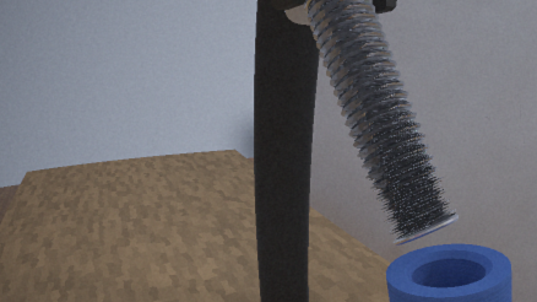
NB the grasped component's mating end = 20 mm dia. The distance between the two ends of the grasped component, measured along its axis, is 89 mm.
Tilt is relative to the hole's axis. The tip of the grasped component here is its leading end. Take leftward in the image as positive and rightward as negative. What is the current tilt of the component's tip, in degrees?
-18.6°

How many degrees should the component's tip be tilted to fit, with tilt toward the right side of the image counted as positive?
-18.6°

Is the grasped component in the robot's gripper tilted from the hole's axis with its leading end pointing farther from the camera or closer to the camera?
closer

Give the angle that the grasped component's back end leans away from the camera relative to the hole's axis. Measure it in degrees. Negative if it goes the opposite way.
15.6

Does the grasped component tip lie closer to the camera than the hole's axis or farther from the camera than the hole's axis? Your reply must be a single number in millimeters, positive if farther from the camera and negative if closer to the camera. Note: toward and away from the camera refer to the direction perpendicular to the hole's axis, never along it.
1

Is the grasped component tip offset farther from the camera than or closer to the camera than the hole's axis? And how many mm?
farther, 1 mm

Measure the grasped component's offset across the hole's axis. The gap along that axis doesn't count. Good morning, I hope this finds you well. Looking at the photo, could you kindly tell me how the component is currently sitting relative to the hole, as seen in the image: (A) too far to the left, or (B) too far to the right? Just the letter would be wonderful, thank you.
A

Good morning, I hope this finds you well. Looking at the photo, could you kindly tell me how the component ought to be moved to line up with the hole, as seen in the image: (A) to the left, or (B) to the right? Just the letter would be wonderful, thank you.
B

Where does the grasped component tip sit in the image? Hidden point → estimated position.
(427, 232)

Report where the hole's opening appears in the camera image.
(448, 267)

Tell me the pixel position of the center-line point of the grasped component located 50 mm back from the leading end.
(361, 68)

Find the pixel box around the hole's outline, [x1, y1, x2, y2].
[411, 252, 485, 284]

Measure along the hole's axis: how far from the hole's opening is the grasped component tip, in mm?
10 mm

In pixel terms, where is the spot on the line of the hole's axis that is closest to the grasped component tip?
(445, 232)

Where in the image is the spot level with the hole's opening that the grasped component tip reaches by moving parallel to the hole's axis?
(430, 266)

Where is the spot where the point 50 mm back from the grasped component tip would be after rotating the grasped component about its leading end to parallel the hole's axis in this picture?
(415, 44)
